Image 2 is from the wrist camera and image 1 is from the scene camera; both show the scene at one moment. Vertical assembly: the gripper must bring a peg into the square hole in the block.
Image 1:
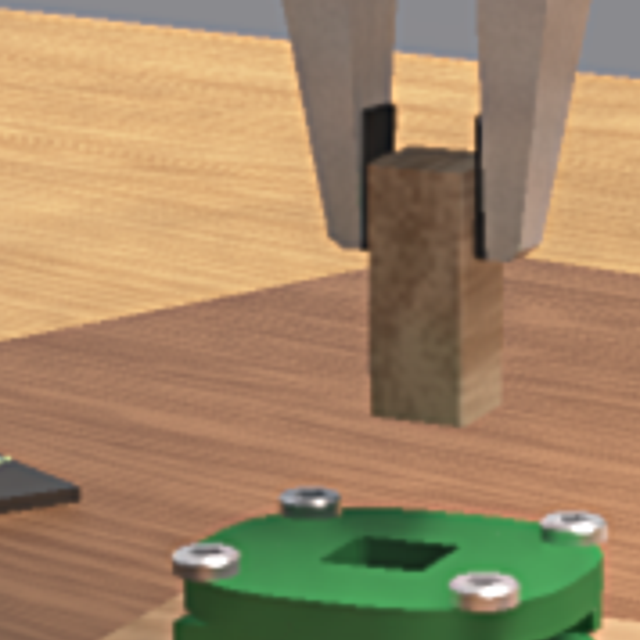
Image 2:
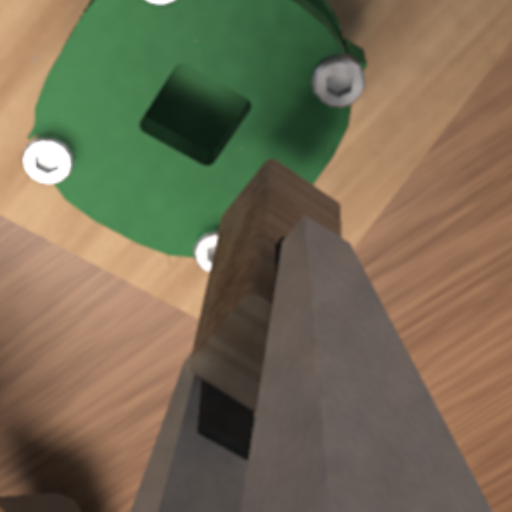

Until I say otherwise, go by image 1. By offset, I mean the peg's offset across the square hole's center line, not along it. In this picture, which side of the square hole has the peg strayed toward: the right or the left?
It has strayed toward the right.

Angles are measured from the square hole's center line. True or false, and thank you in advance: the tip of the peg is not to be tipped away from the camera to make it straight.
True

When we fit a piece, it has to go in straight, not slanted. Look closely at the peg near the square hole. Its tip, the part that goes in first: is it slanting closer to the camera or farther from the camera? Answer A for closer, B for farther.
B

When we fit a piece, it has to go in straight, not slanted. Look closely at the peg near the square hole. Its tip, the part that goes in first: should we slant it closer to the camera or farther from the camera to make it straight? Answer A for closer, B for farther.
A

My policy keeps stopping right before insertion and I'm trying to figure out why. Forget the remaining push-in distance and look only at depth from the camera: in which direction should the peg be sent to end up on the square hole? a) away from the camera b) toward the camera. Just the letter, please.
b
